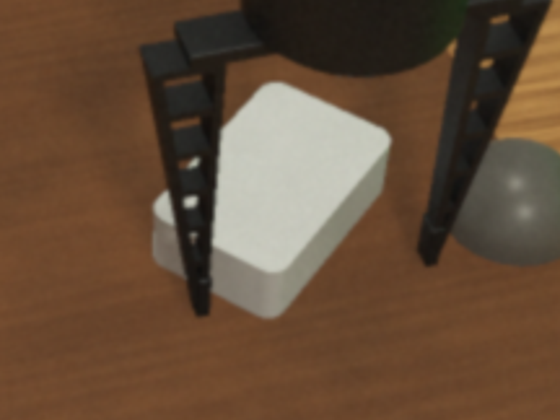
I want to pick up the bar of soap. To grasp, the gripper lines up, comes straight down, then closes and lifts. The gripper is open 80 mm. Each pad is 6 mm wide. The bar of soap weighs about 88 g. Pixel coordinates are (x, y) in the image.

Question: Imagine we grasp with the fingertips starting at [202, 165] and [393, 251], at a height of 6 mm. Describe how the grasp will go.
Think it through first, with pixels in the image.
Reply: Way in: clear.
The fingers overlap it by 18 mm from their tips.
Width at the pads: 54 mm
Once gripped, the pads press on it head-on.
Weight: about 88 g
Center of mass: [272, 196], 5 mm horizontally from the middle of where it's gripped
The pads can hold that.
Answer: It's held firmly, and lifts cleanly.
